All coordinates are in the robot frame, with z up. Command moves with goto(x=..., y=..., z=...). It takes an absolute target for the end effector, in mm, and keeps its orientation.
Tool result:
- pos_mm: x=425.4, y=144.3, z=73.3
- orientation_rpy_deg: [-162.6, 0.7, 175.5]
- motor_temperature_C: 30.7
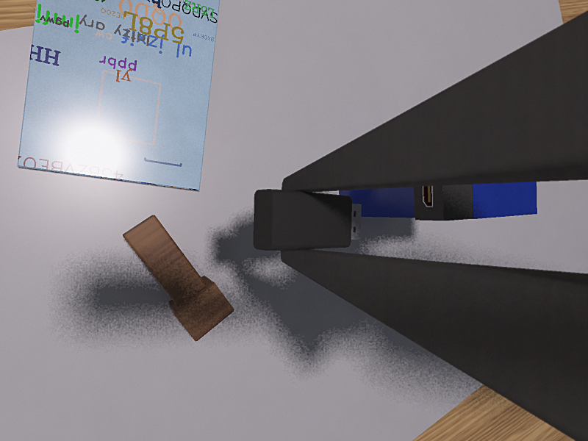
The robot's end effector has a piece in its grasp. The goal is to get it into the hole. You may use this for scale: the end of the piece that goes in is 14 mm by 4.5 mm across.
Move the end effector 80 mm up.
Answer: goto(x=425.4, y=144.3, z=153.3)
